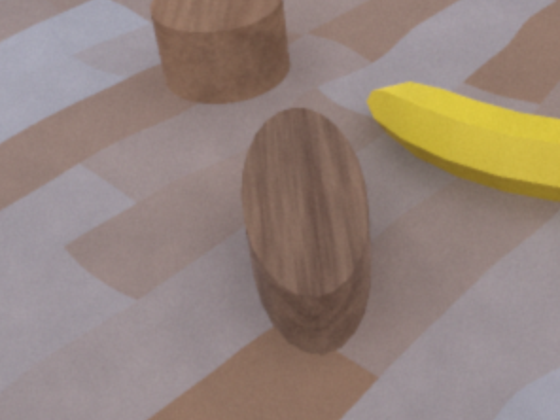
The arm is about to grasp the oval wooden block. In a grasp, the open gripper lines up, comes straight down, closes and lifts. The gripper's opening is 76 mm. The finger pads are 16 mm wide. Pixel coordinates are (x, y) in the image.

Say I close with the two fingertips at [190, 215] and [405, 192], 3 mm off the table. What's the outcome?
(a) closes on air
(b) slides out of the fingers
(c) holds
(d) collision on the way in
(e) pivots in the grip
c
